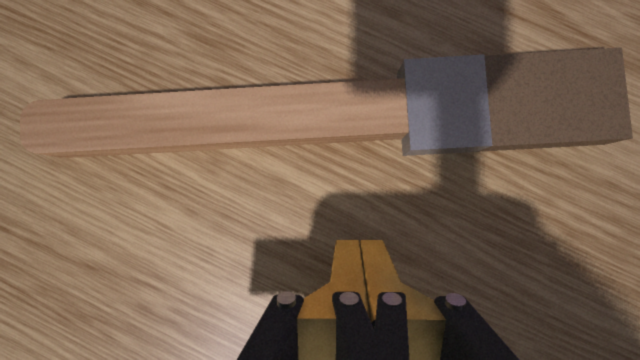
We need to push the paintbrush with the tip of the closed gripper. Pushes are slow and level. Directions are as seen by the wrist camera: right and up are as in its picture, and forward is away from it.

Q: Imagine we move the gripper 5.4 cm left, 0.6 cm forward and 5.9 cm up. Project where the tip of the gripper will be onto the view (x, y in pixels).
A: (201, 89)

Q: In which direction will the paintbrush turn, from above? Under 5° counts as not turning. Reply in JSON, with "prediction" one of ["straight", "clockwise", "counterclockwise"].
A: {"prediction": "clockwise"}
